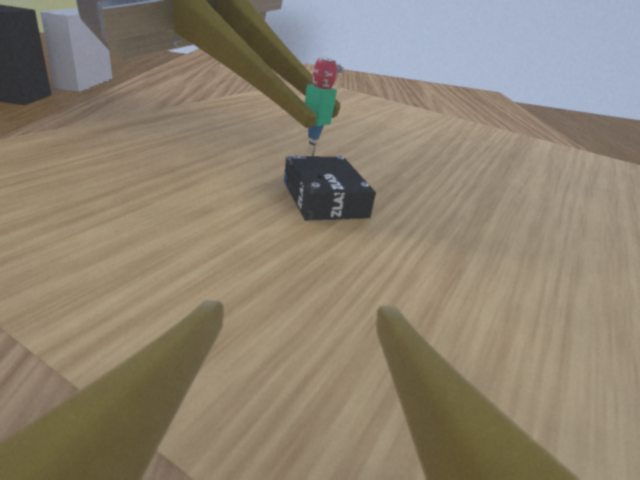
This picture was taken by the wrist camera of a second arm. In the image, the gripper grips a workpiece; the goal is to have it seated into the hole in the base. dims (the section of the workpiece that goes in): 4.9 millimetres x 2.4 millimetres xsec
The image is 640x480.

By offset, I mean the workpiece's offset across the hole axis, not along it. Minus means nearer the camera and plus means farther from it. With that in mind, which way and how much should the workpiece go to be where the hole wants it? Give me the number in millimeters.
-3 mm
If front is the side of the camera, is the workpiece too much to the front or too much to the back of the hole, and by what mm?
Too much to the back, 3 mm.
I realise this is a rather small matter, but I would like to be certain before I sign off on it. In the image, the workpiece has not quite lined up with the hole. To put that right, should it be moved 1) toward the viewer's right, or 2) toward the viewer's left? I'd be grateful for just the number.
1
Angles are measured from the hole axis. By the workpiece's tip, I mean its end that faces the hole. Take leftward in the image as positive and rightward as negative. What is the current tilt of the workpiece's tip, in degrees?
3°
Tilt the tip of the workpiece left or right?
Right
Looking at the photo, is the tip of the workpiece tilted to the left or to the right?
To the left.
